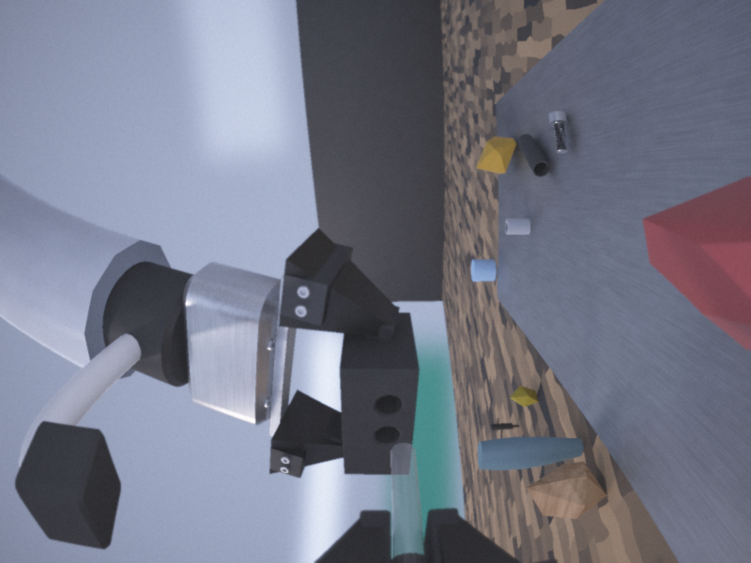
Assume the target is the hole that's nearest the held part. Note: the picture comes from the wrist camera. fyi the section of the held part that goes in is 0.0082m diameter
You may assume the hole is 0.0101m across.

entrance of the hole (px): (389, 406)
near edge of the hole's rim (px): (388, 396)
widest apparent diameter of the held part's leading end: 22 px
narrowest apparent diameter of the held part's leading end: 15 px
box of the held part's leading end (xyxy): [392, 442, 413, 457]
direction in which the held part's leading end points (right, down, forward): [0.02, -0.36, 0.93]
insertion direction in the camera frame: [0.01, -0.41, 0.91]
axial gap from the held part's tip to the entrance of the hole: 25 mm
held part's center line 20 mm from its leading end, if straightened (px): (406, 496)
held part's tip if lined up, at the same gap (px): (391, 452)
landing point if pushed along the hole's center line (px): (399, 404)

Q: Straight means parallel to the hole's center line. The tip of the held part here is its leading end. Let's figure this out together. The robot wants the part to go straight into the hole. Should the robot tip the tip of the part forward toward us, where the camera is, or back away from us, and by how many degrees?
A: Forward toward us, 3 degrees.

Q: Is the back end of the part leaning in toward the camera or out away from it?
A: toward

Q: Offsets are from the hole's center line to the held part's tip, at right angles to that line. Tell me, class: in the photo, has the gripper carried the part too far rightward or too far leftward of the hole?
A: It has carried it too far rightward.

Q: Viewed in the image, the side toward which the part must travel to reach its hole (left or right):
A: Left

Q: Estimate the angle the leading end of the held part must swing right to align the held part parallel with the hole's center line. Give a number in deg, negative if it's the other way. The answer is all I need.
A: 0
